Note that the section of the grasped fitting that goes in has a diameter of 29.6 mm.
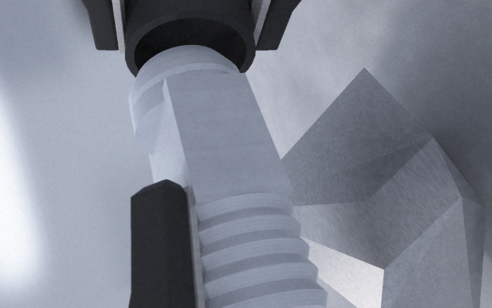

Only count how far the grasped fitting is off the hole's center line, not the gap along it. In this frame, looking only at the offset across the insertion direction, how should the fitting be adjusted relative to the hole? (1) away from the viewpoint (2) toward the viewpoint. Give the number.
2
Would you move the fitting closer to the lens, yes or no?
Yes
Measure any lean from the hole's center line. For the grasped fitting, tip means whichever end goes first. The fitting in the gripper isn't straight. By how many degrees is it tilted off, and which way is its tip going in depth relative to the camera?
3°, tip away from the camera
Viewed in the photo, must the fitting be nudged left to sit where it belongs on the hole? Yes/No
No
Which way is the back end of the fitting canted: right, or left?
It's canted right.
